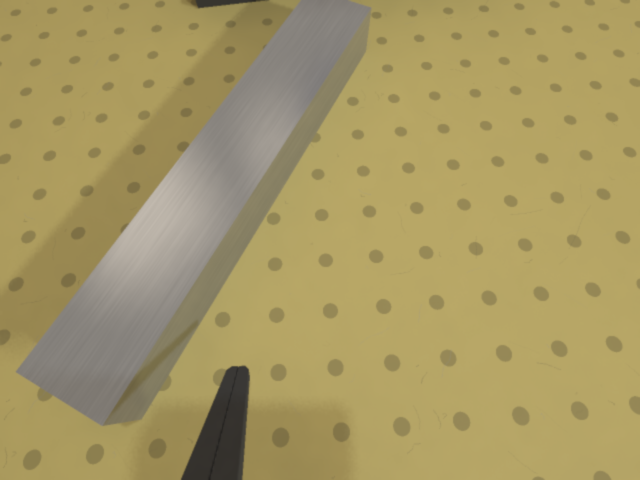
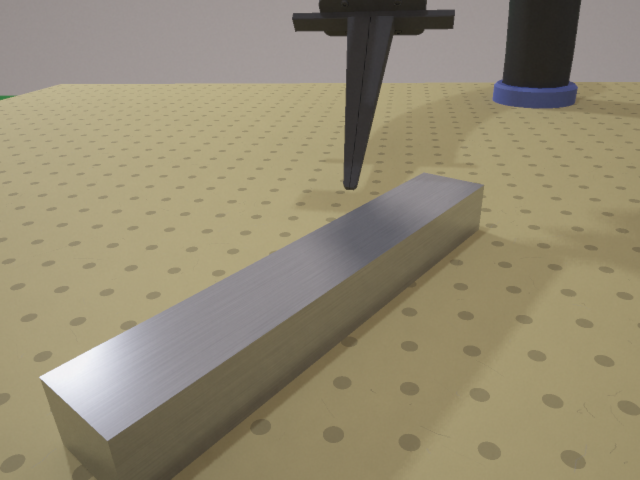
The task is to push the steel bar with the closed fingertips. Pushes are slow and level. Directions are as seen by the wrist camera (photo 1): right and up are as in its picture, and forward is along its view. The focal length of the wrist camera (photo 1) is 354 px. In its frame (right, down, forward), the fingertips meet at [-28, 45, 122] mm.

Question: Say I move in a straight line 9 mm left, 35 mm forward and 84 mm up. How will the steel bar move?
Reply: It slides, and turns clockwise by about 5° (seen from above).

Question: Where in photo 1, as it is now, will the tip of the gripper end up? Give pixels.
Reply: [237, 151]
